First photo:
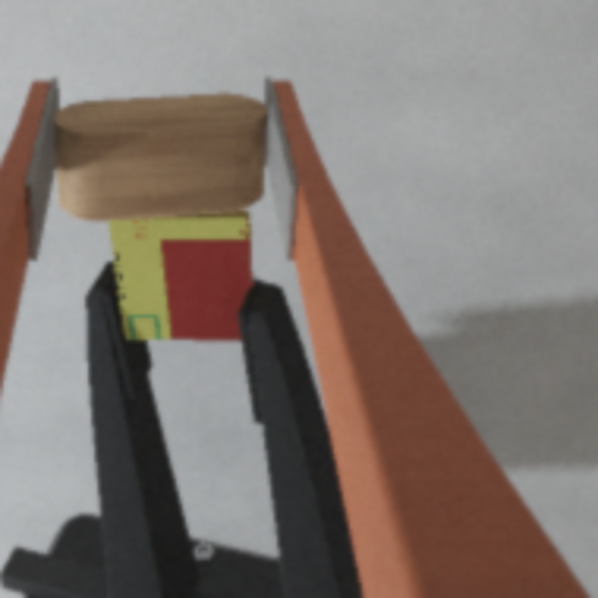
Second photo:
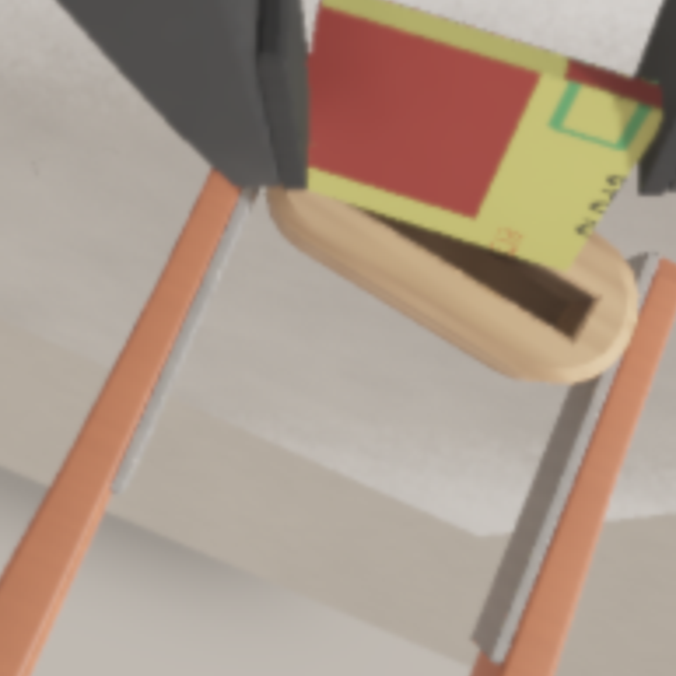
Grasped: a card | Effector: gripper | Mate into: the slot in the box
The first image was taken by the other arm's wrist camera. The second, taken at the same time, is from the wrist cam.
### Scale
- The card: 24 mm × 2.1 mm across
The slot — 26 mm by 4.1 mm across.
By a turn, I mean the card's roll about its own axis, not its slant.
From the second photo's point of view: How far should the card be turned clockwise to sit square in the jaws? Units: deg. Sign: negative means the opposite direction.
-15.3

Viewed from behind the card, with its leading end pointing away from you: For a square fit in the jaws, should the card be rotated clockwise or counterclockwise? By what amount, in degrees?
Counterclockwise, 15.3 degrees
